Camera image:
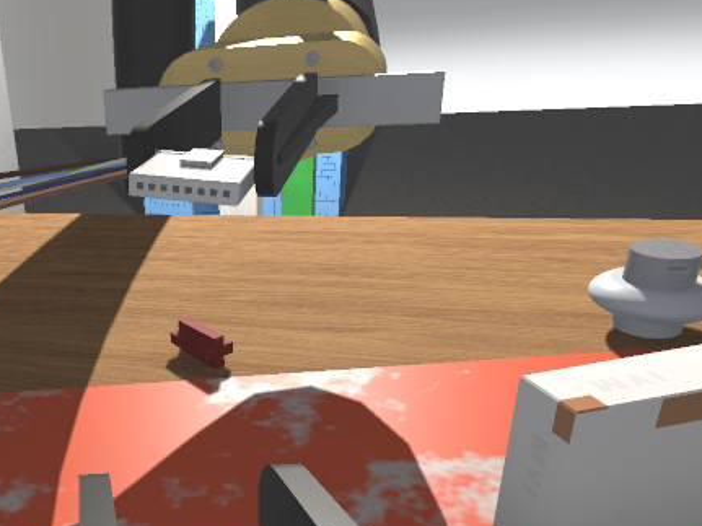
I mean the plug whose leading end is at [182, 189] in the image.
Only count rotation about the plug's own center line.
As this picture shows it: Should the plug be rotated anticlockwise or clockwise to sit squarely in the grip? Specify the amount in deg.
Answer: anticlockwise, 6°

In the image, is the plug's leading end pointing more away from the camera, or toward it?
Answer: toward

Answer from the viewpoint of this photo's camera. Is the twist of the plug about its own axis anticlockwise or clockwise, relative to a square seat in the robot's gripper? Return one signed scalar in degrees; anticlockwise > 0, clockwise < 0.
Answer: -6

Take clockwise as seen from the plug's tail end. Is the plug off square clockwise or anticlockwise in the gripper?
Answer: anticlockwise
